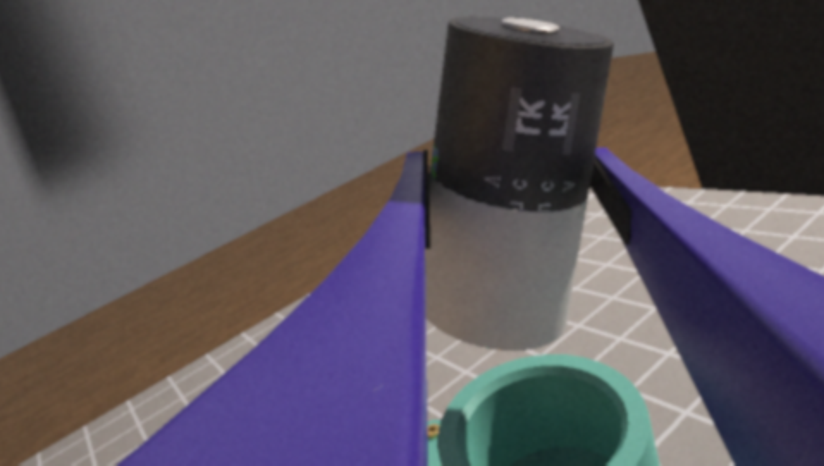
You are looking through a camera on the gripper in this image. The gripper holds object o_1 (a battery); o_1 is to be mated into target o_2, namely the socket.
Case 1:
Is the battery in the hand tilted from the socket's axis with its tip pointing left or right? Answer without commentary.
left
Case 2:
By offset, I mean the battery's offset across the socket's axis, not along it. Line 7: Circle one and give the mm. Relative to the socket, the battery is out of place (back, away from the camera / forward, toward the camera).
Back, away from the camera, 8 mm
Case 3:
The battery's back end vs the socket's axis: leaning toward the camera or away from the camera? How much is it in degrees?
toward, 1.4 degrees
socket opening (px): (539, 421)
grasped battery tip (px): (489, 305)
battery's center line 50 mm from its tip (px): (522, 82)
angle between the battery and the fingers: 91.6 degrees
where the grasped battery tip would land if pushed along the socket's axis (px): (514, 401)
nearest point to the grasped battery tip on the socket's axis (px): (514, 320)
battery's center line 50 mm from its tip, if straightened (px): (434, 87)
